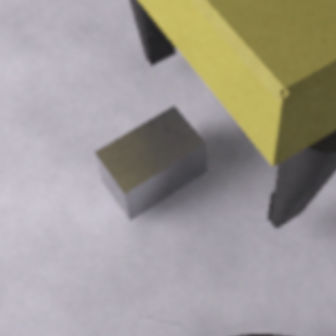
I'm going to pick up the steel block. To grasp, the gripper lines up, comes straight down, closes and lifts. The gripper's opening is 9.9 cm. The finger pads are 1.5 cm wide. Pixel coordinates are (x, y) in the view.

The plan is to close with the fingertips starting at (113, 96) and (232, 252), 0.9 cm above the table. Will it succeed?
Yes.
